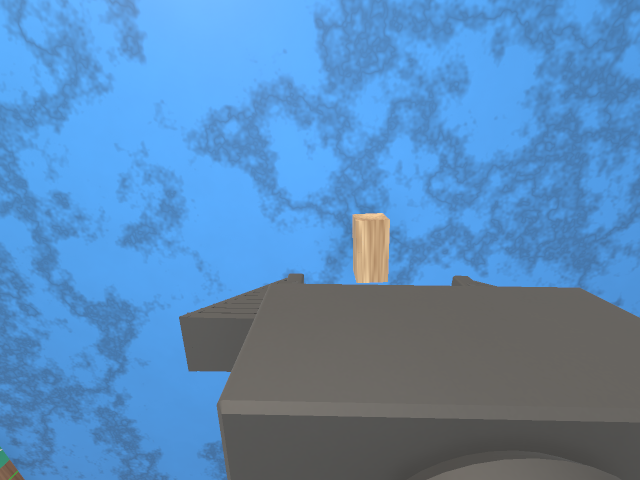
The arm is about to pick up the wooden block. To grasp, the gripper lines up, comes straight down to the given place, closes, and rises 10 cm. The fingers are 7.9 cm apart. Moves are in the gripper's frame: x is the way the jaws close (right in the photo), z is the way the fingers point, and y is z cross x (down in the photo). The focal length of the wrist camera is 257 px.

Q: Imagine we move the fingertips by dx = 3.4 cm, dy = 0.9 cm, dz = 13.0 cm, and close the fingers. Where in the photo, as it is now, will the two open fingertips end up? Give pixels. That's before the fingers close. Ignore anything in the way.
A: (346, 233) and (423, 234)

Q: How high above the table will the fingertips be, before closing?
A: 1.2 cm

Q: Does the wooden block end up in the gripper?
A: Yes.

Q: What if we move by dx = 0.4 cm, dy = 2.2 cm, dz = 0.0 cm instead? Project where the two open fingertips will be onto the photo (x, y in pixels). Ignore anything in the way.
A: (311, 316) and (451, 318)

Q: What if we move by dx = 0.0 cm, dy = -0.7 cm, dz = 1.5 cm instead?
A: (306, 259) and (440, 260)

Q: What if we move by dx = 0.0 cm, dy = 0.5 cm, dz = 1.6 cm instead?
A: (306, 276) and (437, 278)

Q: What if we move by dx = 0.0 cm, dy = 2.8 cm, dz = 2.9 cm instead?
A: (307, 299) and (424, 300)

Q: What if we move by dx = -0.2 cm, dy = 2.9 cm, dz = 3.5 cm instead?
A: (305, 296) and (418, 298)

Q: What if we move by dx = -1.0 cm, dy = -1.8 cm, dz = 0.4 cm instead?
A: (286, 246) and (434, 248)

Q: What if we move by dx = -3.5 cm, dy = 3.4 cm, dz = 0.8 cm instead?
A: (248, 325) and (377, 327)

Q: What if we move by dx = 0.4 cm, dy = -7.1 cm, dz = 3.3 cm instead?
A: (314, 145) and (451, 145)
